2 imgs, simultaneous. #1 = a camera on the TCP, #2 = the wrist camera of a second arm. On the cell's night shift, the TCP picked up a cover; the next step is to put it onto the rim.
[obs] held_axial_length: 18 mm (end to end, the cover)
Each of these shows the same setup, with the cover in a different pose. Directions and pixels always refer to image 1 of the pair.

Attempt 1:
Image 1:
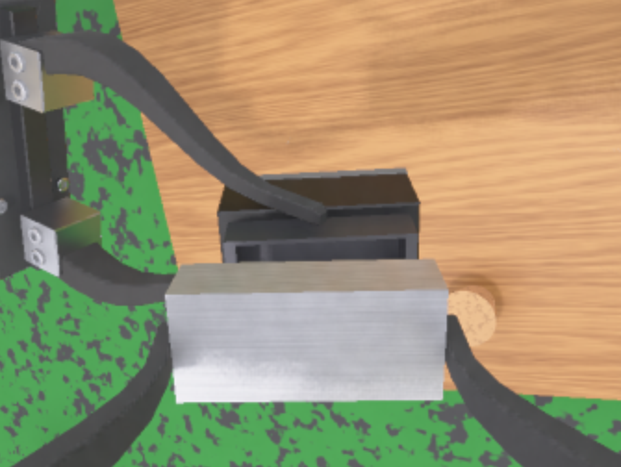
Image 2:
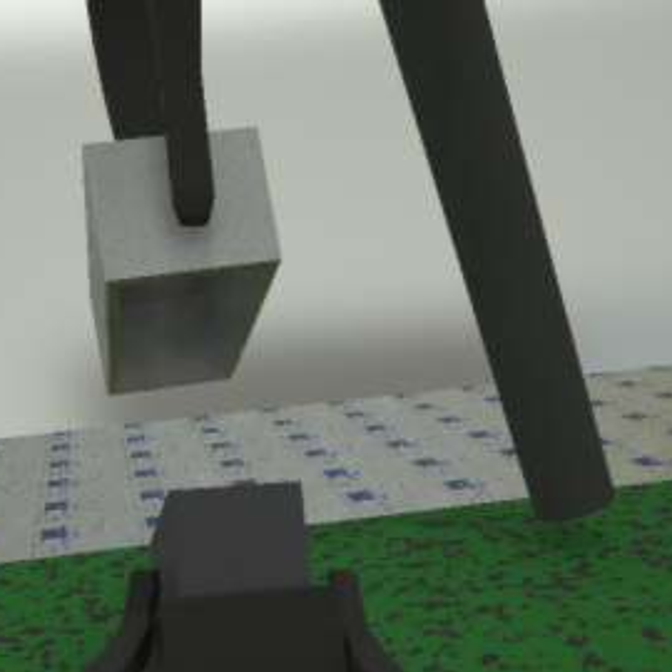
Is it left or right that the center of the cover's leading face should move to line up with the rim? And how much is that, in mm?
3.4 mm right

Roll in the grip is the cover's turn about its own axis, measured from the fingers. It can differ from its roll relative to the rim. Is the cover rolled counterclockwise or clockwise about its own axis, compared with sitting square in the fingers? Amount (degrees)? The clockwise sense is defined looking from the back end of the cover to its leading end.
0°
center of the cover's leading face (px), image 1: [308, 311]
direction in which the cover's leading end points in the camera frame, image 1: [0.04, -0.39, 0.92]

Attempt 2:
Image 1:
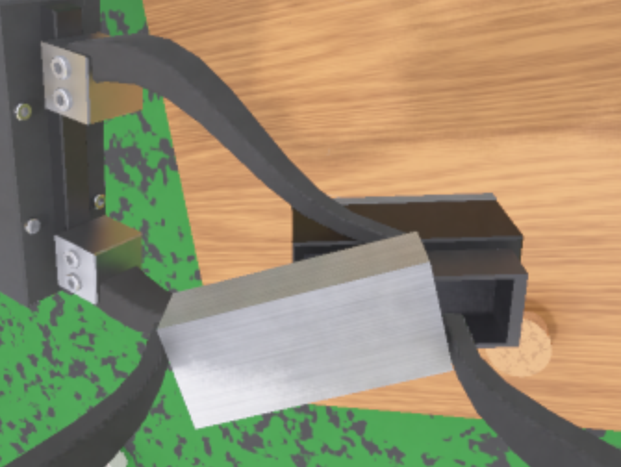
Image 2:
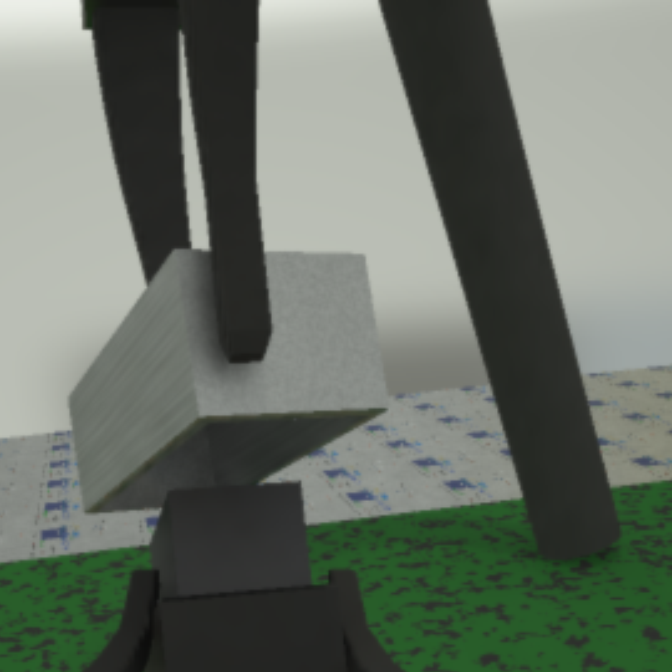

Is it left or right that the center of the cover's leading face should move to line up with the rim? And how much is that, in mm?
22.1 mm right

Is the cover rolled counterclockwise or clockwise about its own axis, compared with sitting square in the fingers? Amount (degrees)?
14° counterclockwise
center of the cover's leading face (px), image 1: [306, 311]
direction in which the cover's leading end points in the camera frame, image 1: [0.03, -0.42, 0.91]

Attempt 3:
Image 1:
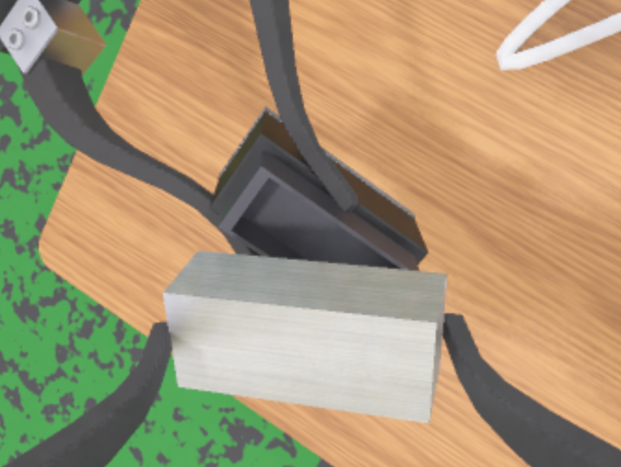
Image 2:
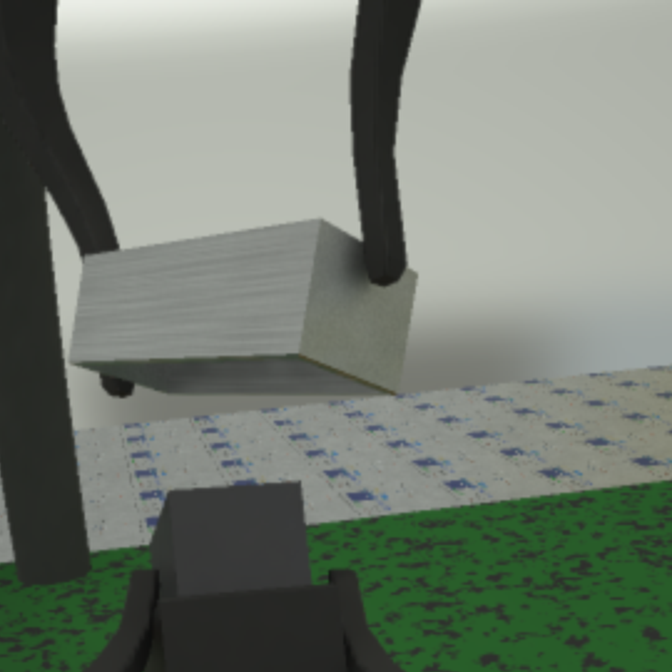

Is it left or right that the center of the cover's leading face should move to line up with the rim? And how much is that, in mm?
1.6 mm right

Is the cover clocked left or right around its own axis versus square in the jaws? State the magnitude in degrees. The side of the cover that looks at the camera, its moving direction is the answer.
1° left
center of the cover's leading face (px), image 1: [318, 308]
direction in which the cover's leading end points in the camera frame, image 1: [0.28, -0.53, 0.80]

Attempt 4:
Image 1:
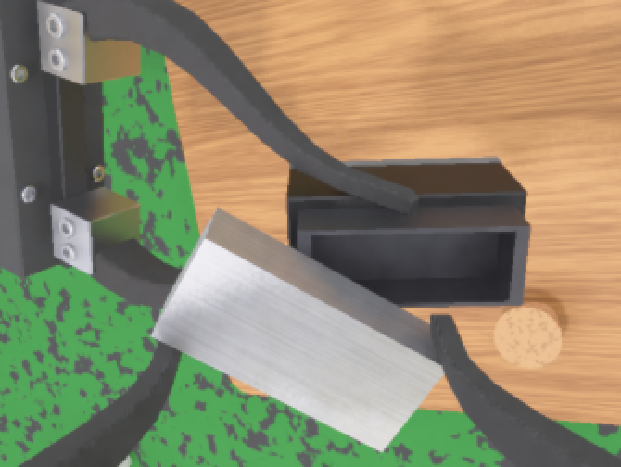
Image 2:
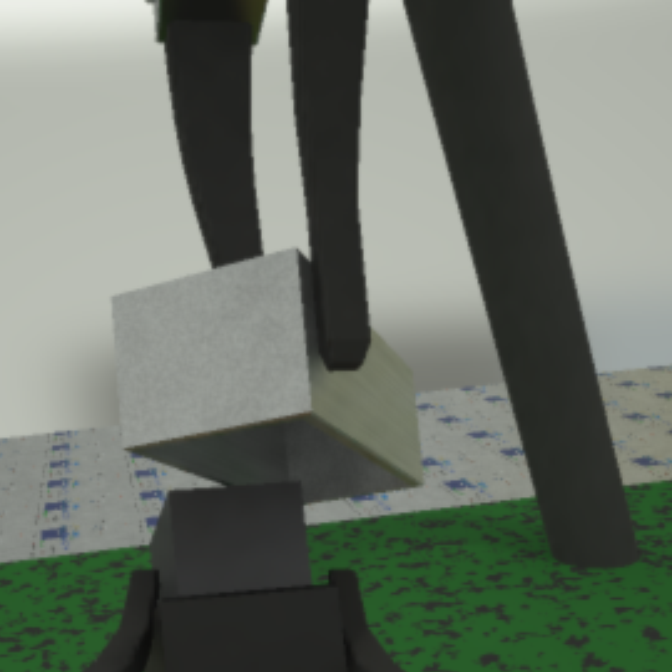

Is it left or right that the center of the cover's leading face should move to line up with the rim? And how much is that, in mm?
23.5 mm right

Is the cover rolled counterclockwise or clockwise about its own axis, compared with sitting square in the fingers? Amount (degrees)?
32° clockwise
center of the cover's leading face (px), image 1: [301, 310]
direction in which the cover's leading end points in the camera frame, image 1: [0.04, -0.45, 0.89]
